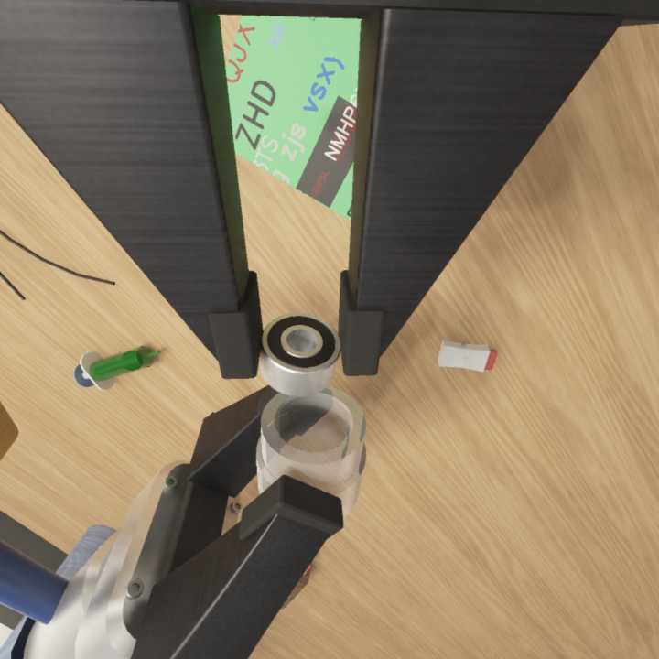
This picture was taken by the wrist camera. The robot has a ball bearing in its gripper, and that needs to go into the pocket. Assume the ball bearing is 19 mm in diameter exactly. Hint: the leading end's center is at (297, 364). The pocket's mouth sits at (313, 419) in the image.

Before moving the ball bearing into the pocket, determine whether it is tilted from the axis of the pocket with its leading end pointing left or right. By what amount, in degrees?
5° left
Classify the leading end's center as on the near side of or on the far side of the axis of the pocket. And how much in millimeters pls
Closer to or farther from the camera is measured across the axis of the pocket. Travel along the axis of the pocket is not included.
6 mm to the far side
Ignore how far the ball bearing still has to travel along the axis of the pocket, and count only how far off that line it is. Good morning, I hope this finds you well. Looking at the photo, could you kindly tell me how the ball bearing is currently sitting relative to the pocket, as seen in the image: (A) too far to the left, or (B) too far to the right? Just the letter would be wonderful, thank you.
A
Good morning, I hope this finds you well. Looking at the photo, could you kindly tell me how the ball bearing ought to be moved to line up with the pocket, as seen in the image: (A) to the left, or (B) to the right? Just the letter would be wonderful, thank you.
B
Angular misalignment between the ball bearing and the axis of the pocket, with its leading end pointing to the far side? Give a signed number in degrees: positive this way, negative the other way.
13
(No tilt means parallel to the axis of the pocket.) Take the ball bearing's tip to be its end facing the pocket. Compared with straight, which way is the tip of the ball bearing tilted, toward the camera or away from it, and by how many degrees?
Away from the camera, 13°
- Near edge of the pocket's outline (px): (313, 450)
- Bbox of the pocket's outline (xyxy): [276, 393, 350, 449]
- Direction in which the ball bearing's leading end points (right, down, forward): [-0.16, 0.68, 0.71]
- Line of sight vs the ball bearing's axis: 38°
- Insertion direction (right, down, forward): [-0.07, 0.83, 0.55]
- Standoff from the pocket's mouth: 14 mm
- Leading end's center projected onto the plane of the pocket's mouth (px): (296, 403)
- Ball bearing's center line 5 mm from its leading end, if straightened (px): (298, 348)
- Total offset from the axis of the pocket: 7 mm
